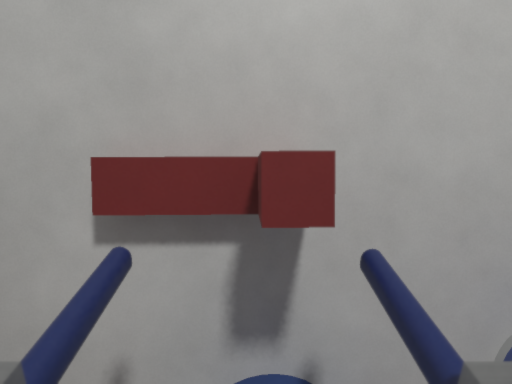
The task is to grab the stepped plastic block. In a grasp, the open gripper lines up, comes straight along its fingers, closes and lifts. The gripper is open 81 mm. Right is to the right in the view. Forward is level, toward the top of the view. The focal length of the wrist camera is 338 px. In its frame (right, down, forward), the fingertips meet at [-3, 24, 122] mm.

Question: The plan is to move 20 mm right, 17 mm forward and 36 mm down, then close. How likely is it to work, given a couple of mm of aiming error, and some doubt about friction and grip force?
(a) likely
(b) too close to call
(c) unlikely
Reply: a

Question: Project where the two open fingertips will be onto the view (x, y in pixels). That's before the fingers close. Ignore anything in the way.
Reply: [201, 201] and [375, 203]

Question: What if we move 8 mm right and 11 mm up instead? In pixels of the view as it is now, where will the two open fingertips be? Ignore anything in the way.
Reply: [147, 265] and [394, 267]

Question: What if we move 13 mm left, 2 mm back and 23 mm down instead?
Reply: [120, 249] and [310, 250]

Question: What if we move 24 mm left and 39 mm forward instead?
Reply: [62, 148] and [294, 151]

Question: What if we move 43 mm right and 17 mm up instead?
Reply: [254, 269] and [510, 271]

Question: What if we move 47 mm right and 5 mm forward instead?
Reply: [264, 241] and [485, 243]

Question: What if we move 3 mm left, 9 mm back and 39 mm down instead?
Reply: [155, 256] and [325, 257]

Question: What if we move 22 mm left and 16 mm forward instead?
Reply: [71, 211] and [299, 213]
